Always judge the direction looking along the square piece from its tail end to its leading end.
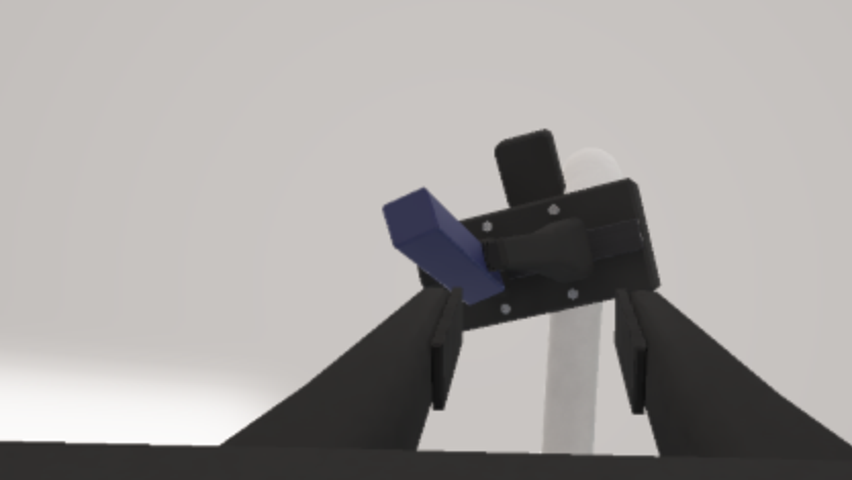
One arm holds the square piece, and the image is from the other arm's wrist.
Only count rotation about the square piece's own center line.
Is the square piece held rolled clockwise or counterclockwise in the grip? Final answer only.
clockwise

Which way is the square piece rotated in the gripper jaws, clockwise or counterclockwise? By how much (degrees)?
clockwise, 11°
